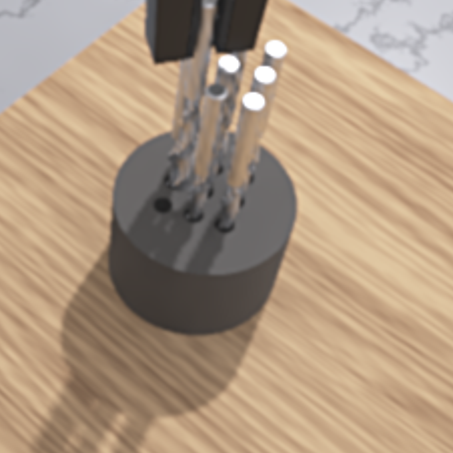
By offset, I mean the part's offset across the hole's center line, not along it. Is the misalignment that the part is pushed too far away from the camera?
Yes
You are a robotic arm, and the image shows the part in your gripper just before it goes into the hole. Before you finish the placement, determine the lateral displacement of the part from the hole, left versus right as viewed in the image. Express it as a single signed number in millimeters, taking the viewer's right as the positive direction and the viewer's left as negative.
+4.8 mm
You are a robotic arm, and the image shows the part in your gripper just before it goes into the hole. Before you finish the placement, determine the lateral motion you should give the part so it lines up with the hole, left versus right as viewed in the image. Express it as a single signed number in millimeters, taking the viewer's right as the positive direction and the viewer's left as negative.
-4.8 mm
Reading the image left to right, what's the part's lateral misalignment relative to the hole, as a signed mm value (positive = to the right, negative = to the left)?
+4.8 mm
